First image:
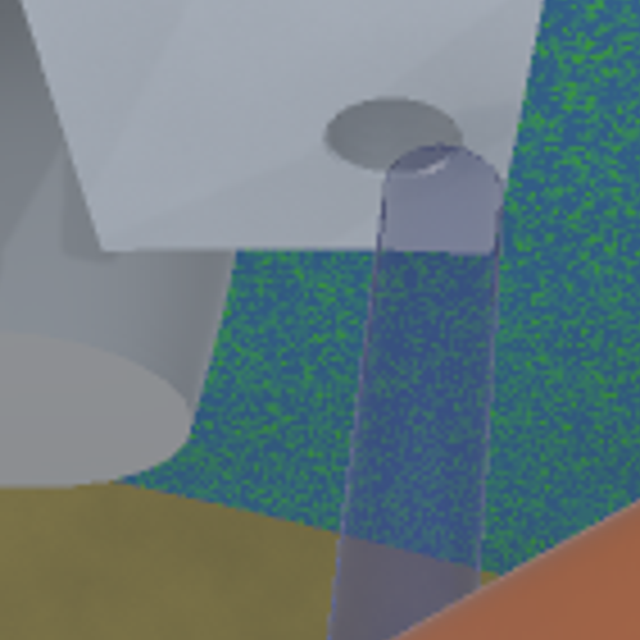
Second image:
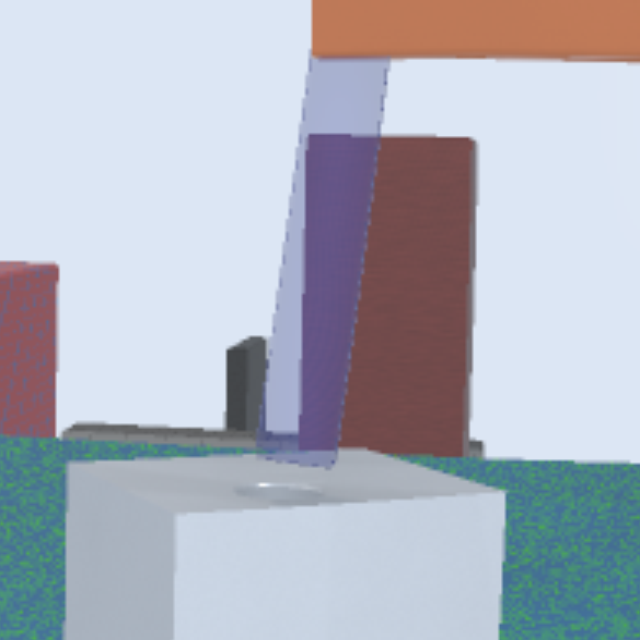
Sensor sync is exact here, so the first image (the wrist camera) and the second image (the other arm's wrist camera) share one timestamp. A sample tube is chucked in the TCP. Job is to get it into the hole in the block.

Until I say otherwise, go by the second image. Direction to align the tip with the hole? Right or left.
Left
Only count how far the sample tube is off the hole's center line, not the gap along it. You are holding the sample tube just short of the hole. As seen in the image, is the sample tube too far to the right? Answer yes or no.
Yes
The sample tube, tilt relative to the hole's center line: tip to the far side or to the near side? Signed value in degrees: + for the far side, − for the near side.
-8.2
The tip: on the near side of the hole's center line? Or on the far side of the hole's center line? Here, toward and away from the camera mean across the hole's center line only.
Near side
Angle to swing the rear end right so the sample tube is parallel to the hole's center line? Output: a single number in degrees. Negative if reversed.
-6.5
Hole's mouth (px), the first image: [393, 140]
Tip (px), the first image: [444, 182]
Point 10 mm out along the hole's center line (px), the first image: [391, 218]
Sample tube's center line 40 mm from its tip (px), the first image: [412, 519]
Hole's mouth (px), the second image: [279, 491]
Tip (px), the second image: [294, 463]
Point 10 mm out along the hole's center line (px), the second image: [281, 425]
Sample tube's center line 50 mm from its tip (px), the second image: [340, 127]
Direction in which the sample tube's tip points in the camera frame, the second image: [-0.14, 0.98, -0.12]
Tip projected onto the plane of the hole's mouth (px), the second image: [293, 497]
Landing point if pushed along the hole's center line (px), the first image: [444, 143]
